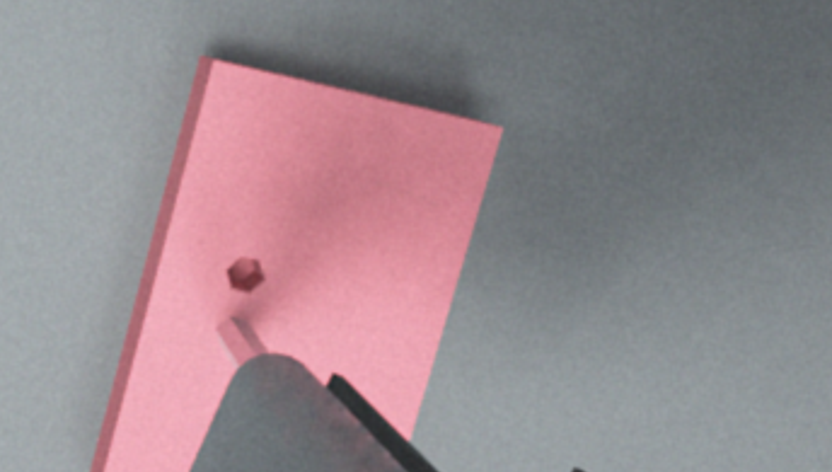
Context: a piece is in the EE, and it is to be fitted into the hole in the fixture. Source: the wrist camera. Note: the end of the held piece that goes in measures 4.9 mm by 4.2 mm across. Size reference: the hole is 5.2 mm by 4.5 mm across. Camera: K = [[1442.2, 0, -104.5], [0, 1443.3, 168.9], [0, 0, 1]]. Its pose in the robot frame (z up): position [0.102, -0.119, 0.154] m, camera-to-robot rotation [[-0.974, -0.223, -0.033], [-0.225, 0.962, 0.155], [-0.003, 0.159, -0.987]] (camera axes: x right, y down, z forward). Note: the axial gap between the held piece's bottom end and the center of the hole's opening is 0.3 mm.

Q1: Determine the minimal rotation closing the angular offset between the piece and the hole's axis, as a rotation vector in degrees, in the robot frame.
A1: [0, -3, 0]
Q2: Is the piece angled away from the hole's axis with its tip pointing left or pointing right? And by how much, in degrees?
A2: 3° right
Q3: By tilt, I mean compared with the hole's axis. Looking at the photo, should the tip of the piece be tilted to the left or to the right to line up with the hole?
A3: To the left.
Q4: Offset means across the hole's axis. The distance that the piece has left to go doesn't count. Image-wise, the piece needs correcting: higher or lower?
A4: Higher
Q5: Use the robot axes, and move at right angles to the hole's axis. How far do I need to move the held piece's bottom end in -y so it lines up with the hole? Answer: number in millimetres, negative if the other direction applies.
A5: 7.9
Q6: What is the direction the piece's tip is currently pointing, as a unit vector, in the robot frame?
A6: [-0.06, 0.00, -1.00]
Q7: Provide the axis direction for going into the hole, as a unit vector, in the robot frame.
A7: [0.00, 0.00, -1.00]
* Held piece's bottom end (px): [232, 332]
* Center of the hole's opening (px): [245, 274]
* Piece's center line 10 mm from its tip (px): [246, 353]
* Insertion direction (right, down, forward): [0.00, -0.16, 0.99]
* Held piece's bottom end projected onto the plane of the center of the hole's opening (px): [232, 331]
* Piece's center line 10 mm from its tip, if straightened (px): [251, 354]
